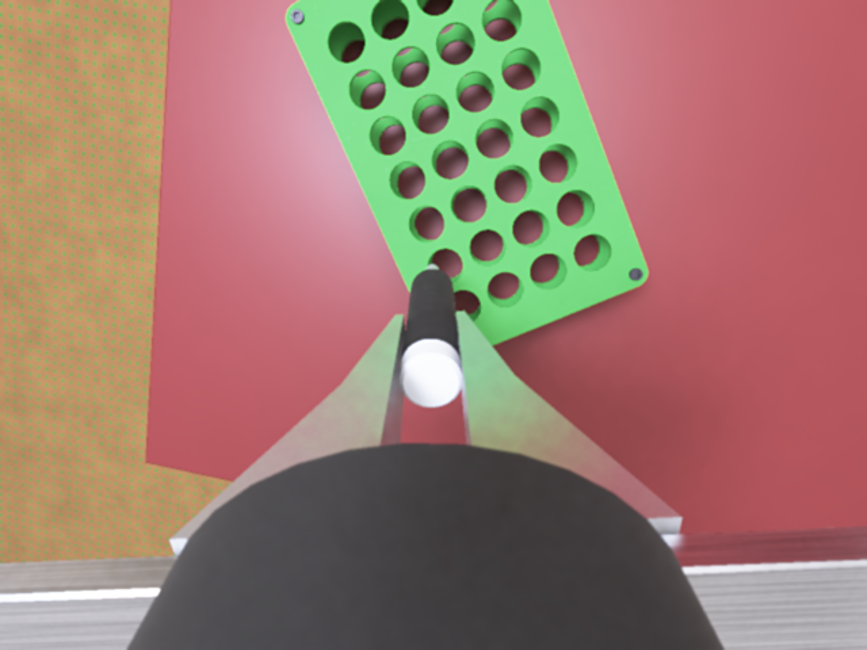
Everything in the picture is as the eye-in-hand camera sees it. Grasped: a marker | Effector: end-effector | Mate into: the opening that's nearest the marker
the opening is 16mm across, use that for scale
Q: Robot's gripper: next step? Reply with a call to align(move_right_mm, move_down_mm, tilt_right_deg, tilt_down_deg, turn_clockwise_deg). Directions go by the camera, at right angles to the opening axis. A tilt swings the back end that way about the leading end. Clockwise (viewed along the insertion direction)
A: align(4.7, 1.9, -5, -13, 0)
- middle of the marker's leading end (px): [432, 264]
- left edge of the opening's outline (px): [427, 266]
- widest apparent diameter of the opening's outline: 36 px
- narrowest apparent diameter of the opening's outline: 36 px
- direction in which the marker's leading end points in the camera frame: [0.00, -0.42, 0.91]
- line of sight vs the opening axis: 7°
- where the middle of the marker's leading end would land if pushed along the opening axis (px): [434, 261]
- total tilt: 13°
